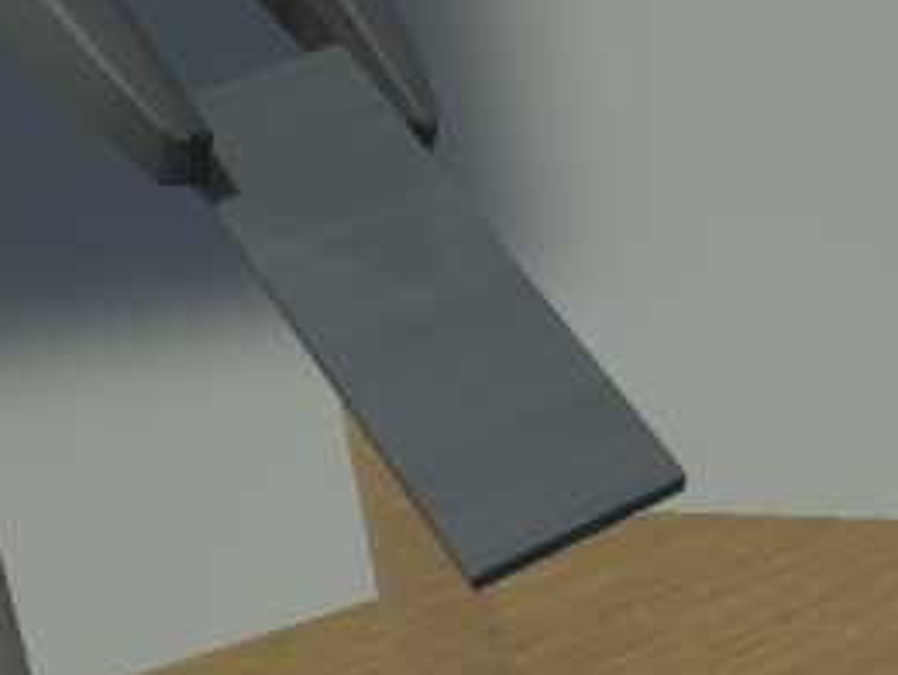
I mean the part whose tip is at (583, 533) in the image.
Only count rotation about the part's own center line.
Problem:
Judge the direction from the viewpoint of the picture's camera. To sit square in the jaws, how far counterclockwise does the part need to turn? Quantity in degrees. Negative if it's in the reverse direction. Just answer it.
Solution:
-17.1
